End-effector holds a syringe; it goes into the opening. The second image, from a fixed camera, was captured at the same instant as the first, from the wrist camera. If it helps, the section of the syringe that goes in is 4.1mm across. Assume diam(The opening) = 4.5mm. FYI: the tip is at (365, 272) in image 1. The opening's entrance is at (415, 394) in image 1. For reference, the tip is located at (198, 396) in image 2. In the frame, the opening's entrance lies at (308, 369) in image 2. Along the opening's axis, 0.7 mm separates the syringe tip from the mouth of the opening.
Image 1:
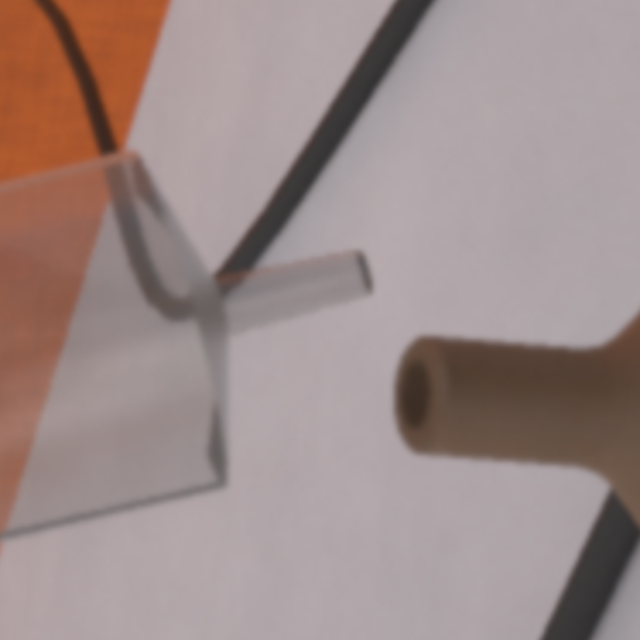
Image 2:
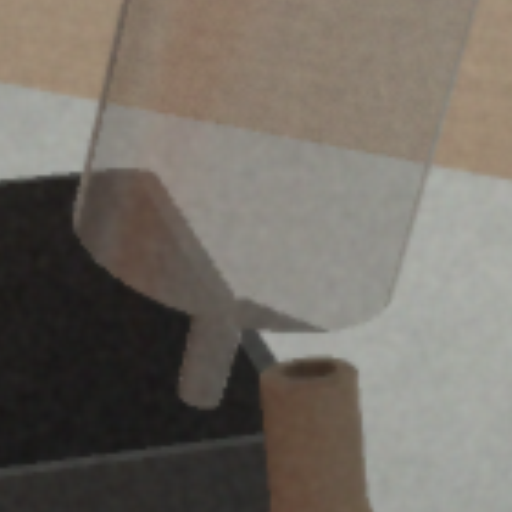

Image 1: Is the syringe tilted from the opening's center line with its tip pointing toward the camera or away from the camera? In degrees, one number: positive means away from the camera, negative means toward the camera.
-11

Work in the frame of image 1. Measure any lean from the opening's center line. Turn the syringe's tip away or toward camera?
away

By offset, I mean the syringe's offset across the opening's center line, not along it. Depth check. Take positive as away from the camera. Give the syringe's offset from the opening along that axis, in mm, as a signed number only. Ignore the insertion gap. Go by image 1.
+7.6

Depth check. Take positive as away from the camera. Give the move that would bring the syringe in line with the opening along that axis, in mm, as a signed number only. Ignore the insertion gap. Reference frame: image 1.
-7.6

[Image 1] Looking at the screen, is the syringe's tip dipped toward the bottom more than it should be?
No

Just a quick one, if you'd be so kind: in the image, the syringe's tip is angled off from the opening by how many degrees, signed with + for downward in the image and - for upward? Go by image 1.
-19°

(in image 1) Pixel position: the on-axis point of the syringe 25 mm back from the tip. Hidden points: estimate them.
(7, 359)

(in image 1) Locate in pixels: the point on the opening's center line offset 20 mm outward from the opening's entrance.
(107, 369)

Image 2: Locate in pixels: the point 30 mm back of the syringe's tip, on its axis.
(290, 42)

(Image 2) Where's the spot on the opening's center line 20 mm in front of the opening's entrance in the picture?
(287, 120)

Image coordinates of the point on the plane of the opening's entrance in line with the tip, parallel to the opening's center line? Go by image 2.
(199, 405)

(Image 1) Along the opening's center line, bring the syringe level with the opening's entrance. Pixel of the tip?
(375, 272)

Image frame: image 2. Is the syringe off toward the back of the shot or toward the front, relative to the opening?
Toward the front

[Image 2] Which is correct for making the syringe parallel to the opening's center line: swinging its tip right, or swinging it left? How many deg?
Right, 17°

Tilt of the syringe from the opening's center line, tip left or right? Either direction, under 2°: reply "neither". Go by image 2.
Left
